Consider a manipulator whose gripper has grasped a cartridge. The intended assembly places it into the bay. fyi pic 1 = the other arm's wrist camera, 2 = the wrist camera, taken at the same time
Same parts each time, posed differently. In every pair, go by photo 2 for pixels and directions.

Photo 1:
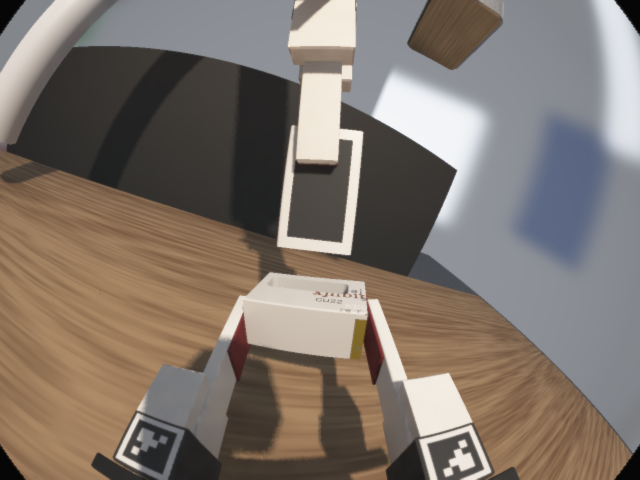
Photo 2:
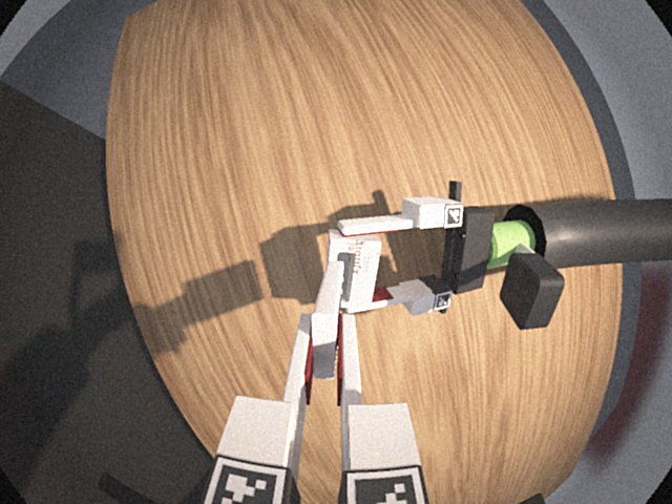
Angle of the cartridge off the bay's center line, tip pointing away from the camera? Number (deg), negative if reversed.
4

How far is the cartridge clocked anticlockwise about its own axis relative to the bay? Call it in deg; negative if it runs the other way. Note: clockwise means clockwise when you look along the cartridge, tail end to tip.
4

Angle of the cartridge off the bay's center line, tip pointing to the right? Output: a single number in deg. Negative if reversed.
7

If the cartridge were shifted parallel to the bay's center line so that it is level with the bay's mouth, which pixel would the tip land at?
[333, 276]

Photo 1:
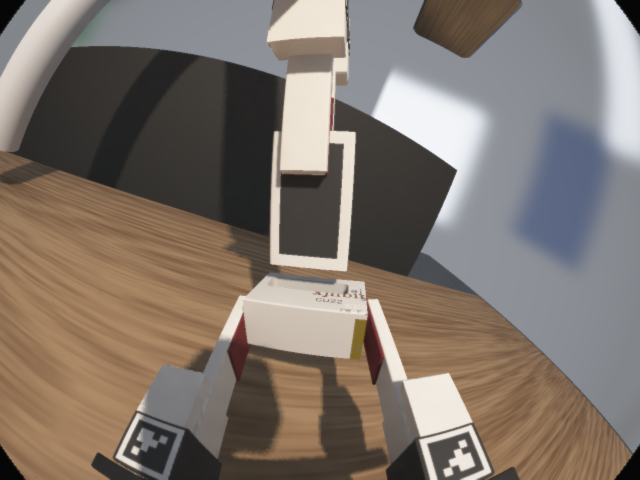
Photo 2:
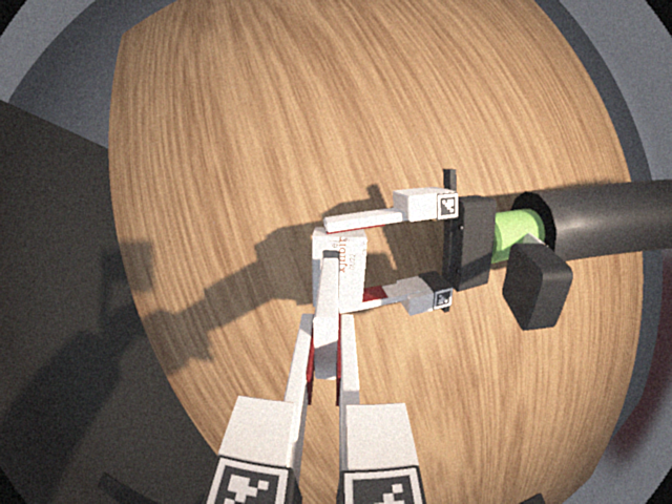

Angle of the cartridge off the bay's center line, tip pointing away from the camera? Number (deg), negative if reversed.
0

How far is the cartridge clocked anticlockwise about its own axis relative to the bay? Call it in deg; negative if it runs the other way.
0

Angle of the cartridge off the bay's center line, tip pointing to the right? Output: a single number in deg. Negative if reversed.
0

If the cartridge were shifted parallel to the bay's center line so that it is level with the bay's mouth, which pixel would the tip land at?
[330, 277]

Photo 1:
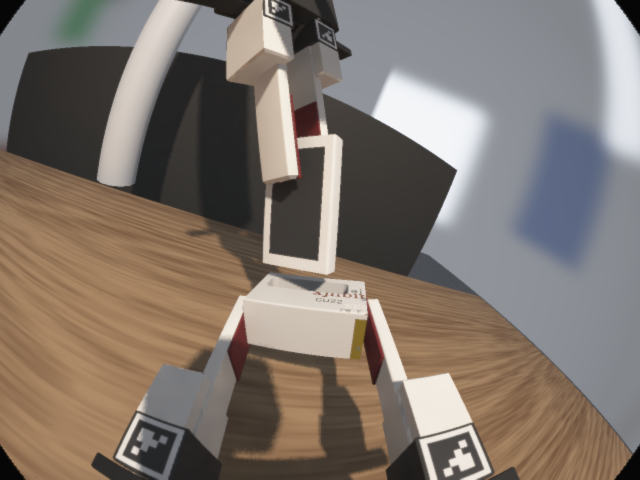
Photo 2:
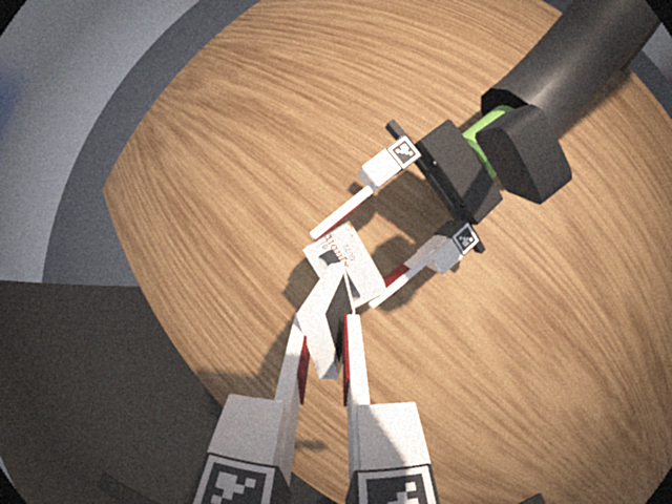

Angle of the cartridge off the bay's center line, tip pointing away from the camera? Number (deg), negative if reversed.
-4

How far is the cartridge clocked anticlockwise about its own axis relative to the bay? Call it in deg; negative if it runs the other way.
-18

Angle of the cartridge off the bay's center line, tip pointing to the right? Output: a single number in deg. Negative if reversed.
4

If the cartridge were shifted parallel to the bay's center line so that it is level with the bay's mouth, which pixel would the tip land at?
[343, 285]

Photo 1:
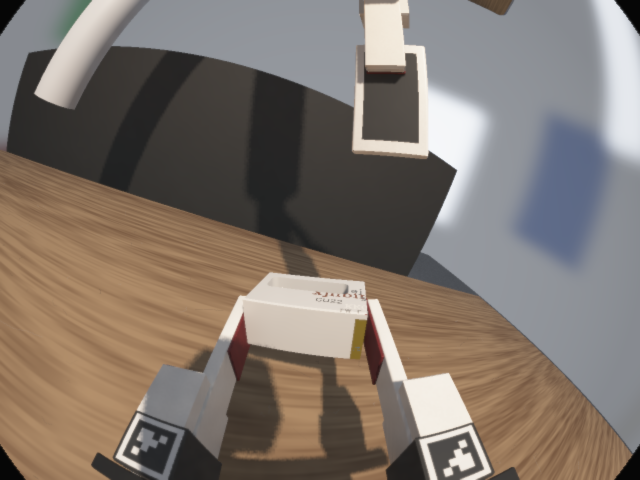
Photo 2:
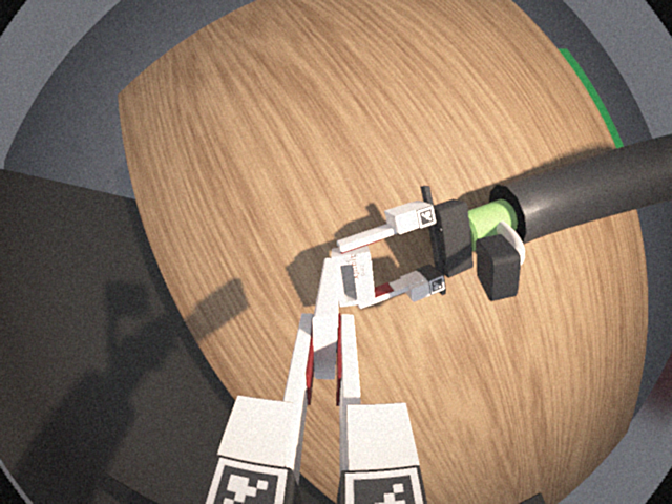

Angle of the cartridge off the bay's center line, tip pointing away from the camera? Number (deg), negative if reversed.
0

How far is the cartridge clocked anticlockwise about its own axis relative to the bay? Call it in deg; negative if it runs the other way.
-10

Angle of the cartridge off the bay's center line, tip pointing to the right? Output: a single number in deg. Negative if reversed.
1

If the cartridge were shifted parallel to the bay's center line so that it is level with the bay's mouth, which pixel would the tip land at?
[333, 250]

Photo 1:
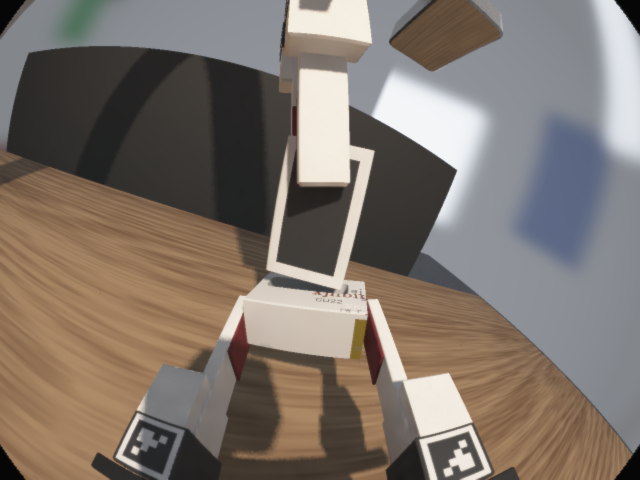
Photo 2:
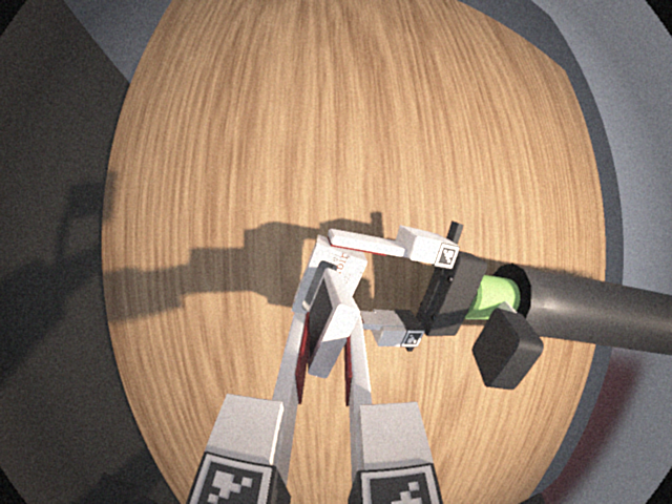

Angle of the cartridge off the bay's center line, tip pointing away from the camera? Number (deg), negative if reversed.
8

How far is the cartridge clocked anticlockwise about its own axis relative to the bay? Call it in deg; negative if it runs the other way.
-2

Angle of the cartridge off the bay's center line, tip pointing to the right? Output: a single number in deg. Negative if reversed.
-5

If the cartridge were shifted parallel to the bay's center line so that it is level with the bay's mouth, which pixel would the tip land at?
[322, 291]
